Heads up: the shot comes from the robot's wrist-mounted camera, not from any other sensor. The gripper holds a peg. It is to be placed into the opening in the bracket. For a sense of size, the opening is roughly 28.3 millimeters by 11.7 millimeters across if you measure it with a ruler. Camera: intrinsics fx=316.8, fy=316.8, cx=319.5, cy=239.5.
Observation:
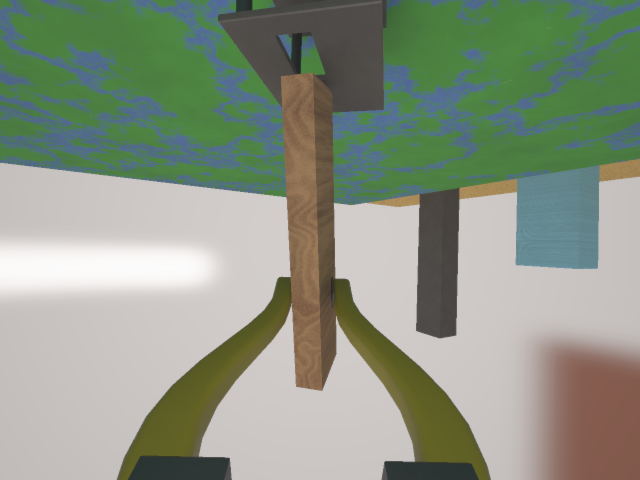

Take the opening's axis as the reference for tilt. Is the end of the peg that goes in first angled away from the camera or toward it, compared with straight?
toward

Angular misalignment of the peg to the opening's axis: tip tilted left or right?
Left

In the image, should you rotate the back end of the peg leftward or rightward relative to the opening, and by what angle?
Leftward, 4°

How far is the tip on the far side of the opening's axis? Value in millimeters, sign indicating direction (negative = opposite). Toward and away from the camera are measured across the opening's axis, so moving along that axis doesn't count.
6.2

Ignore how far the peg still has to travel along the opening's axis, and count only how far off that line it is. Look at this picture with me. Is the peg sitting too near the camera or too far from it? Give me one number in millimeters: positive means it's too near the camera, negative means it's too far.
-6.2 mm

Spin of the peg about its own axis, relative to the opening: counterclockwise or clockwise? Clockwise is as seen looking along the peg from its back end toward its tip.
Counterclockwise

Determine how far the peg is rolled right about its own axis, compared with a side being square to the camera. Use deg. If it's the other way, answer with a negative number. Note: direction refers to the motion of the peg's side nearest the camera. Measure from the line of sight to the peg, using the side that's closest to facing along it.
-17

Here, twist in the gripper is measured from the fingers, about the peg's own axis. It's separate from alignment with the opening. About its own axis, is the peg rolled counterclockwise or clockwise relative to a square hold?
Counterclockwise
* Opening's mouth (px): (304,60)
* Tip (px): (309,84)
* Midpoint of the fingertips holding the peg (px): (313,282)
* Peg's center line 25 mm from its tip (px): (311,153)
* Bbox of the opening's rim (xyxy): [274, 31, 327, 82]
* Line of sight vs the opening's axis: 59°
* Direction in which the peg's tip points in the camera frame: [-0.03, -0.98, -0.21]
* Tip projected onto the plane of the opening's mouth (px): (309,70)
